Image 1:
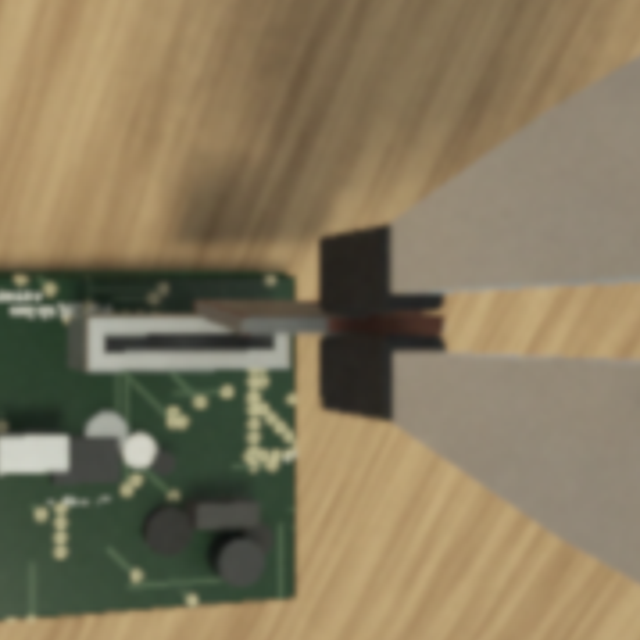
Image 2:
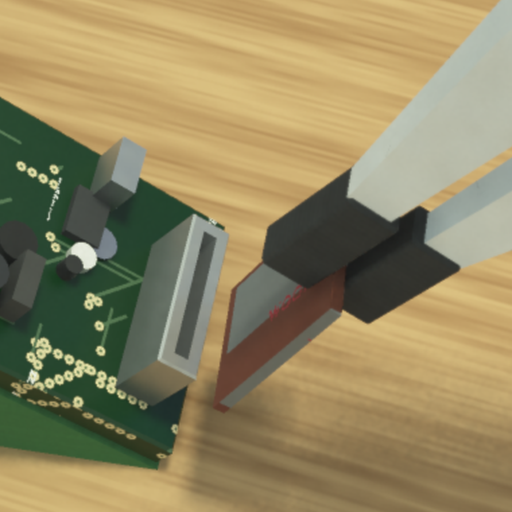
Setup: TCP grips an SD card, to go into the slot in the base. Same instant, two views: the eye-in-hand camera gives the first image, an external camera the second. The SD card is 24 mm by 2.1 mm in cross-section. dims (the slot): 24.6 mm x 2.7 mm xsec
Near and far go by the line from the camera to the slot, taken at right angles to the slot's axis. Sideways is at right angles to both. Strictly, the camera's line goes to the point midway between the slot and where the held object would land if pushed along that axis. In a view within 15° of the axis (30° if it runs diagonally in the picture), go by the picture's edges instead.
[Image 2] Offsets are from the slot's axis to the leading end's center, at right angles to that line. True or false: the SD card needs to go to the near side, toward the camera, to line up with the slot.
False
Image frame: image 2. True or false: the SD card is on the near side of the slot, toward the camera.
True
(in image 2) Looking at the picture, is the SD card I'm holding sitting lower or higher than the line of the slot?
lower
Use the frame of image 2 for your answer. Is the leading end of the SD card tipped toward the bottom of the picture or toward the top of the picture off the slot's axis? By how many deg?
down, 7°
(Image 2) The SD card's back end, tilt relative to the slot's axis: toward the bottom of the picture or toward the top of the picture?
up
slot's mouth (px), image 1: x=191, y=342
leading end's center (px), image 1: x=280, y=307
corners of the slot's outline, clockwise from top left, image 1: x=104, y=333, x=274, y=332, x=274, y=350, x=104, y=353
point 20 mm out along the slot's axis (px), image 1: x=236, y=346
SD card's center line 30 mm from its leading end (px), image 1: x=340, y=324
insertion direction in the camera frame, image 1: [-0.32, 0.01, 0.95]
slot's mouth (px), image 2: x=196, y=294
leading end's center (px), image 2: x=227, y=350
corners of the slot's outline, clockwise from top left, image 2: x=204, y=230, x=216, y=238, x=188, y=360, x=174, y=352
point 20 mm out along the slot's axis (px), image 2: x=266, y=246
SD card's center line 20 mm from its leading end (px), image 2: x=296, y=288
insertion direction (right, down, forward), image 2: [-0.59, 0.32, 0.74]
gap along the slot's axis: 5.9 mm
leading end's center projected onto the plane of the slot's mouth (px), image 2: x=206, y=362
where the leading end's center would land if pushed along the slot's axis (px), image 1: x=266, y=307
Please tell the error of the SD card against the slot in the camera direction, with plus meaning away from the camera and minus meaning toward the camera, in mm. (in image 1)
+10.9 mm
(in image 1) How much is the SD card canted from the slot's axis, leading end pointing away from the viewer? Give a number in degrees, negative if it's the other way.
6
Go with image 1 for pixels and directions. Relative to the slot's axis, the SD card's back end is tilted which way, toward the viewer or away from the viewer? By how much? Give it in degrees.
toward, 6°
